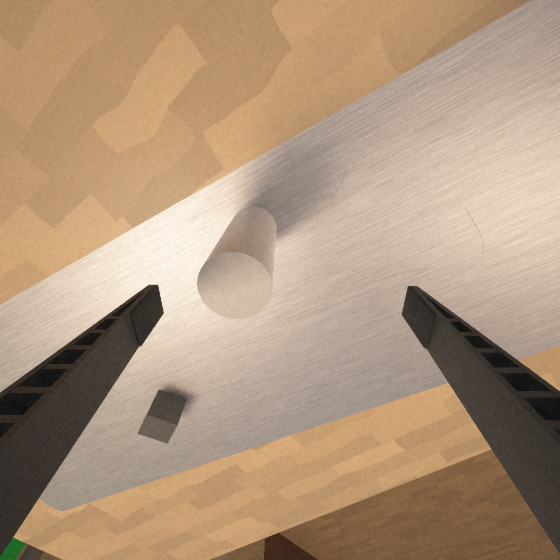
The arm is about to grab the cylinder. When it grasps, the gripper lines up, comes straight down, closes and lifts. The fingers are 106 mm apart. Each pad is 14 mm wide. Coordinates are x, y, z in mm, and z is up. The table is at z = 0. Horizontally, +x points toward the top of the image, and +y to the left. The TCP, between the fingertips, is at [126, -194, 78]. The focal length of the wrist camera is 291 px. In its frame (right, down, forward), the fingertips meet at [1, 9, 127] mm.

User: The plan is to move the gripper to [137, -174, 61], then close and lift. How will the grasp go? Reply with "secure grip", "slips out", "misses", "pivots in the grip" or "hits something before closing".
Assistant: secure grip

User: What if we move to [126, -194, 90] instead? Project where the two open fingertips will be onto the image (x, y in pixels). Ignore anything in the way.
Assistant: [150, 313] and [415, 315]

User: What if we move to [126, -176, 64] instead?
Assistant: [134, 284] and [354, 285]

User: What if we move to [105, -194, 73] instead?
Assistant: [173, 330] and [392, 332]

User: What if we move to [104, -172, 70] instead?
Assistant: [131, 328] and [345, 329]
